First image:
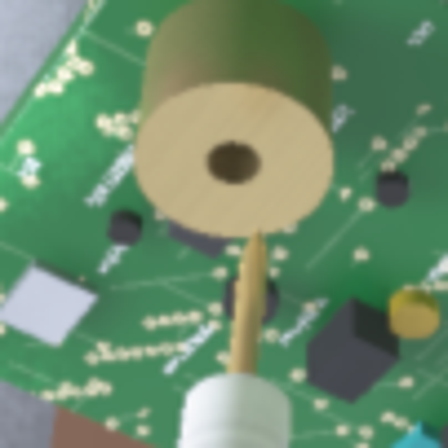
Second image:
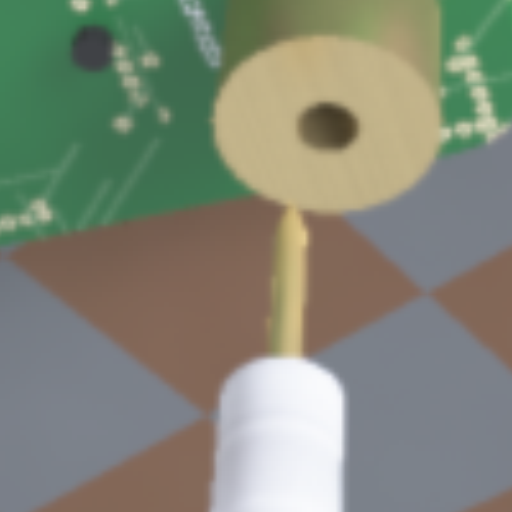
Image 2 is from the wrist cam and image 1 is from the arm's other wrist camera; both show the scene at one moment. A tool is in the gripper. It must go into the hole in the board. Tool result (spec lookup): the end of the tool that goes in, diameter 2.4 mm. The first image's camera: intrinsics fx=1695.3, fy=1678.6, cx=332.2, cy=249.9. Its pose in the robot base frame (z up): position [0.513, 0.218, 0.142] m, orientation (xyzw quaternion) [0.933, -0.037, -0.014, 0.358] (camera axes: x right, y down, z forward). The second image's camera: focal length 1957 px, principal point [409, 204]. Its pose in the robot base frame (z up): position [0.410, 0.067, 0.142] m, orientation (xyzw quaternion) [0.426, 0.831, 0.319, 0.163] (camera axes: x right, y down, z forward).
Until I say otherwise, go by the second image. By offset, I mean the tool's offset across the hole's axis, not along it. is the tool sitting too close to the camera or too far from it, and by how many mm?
too far from the camera, 1.3 mm
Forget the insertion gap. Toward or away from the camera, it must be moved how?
Toward the camera
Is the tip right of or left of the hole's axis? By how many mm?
2.5 mm left
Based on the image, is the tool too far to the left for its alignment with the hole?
Yes
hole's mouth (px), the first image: [233, 163]
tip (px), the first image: [257, 230]
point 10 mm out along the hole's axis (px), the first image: [228, 233]
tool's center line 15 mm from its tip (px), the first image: [244, 350]
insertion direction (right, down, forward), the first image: [0.00, -0.67, 0.74]
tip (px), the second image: [292, 204]
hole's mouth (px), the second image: [327, 127]
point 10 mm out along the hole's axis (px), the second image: [323, 210]
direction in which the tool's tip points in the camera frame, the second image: [-0.01, -0.64, 0.77]
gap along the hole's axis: 8.1 mm
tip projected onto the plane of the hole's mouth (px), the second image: [296, 138]
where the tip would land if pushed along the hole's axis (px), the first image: [260, 173]
